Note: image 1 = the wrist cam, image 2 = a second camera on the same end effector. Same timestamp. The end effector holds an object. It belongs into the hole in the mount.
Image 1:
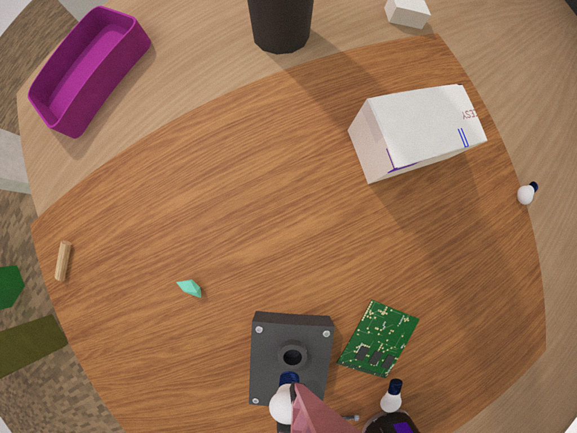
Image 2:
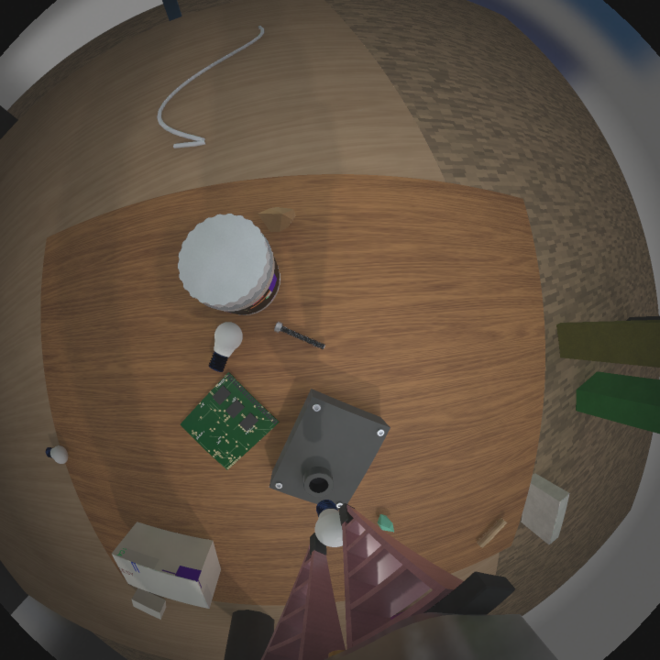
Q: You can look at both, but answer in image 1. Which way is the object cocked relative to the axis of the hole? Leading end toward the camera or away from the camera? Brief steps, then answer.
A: Leading end at [289, 377]
30 mm back along its center line: [287, 414]
If it were straight, that would be at [290, 407]
The difference has a component of 6.7 px away from the camera
At about 1.38 px/mm, that's 6.7 / 1.38 = 4.9 mm
Its rear end leans asin(4.9 / 30) = 9° that way, so its leading end points toward the camera
=> Toward

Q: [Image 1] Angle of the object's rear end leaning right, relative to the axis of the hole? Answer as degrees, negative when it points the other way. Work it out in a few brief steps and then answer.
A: Leading end at [289, 377]
30 mm back along its center line: [287, 414]
If it were straight, that would be at [290, 407]
The difference has a component of 2.8 px left
At about 2.01 px/mm, that's 2.8 / 2.01 = 1.4 mm
Its rear end leans asin(1.4 / 30) = 3° that way, so its leading end points right
=> -3

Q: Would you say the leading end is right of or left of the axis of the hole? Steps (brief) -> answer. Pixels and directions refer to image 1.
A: Leading end at [289, 377], hole at [292, 357]
Gap along the axis ≈ 25.1 mm
Pushed straight in, it lands at [289, 358]
Its miss has a component of 3.4 px left
Scale that way ≈ 1.46 px/mm
Offset = 3.4 / 1.46 = 2.3 mm
=> Left

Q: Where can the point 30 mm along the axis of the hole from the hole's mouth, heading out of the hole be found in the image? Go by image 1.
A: [293, 380]

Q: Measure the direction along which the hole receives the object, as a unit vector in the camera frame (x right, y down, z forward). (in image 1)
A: [-0.01, 0.05, 1.00]

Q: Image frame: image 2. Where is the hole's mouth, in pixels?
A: [318, 485]

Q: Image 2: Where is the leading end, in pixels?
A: [325, 507]

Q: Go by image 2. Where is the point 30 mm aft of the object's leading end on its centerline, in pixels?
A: [336, 534]

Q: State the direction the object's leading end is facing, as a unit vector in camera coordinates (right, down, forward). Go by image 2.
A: [-0.19, 0.14, 0.97]

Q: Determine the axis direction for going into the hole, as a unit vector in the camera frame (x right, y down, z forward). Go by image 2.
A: [-0.10, 0.00, 0.99]

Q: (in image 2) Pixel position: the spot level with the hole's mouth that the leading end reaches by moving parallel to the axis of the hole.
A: [322, 485]

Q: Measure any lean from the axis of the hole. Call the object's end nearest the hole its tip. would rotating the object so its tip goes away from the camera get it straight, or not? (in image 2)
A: no

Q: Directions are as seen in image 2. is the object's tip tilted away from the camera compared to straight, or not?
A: yes
